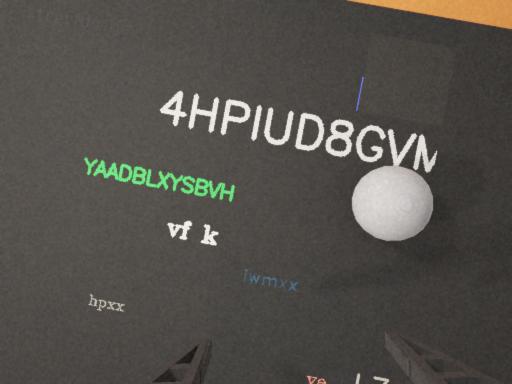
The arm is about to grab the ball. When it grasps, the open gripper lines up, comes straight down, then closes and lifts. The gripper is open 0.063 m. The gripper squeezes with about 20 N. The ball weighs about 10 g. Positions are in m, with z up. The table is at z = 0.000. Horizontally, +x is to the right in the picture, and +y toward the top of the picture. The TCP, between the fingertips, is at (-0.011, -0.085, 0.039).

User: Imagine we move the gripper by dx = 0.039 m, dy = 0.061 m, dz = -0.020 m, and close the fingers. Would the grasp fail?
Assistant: Yes
